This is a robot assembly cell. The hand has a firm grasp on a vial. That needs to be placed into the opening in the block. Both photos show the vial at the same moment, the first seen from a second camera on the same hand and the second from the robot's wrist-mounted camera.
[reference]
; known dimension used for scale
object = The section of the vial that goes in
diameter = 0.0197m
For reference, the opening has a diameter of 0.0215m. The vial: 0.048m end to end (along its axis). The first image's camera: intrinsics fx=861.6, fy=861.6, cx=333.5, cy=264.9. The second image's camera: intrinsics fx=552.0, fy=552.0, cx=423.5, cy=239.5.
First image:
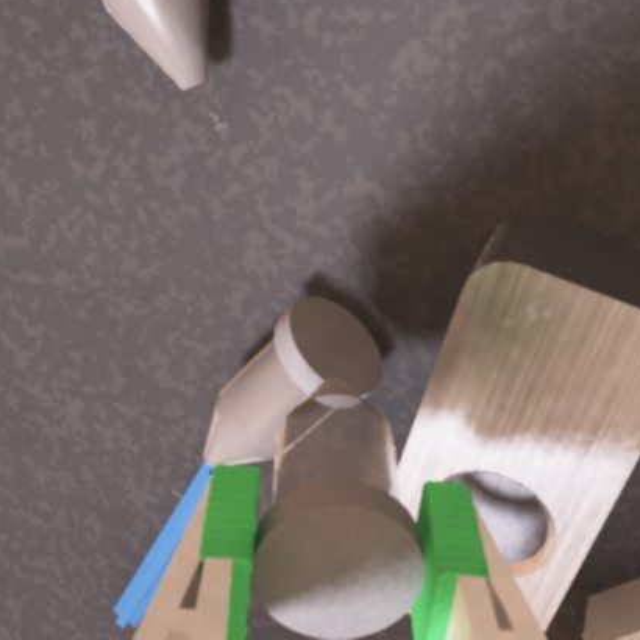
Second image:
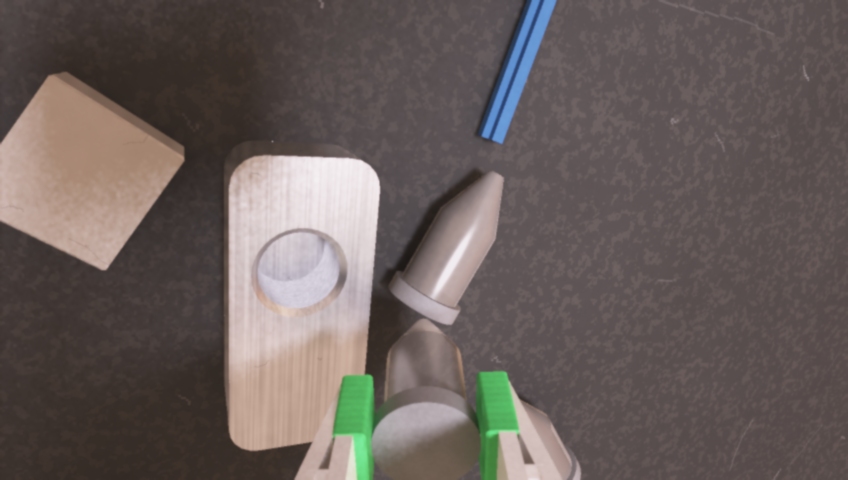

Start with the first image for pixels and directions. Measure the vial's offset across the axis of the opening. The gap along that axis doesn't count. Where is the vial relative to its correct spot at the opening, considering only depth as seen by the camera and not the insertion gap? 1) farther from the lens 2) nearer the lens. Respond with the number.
2

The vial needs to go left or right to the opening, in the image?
Right

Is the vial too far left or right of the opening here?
left

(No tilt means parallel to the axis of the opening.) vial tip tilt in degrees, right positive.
-20

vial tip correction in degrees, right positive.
20

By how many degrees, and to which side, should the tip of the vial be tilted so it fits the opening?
20° to the right

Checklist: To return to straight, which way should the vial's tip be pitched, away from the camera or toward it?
The tip should be pitched 8° toward the camera.

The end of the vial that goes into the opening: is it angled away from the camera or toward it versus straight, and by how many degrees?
Away from the camera, 8°
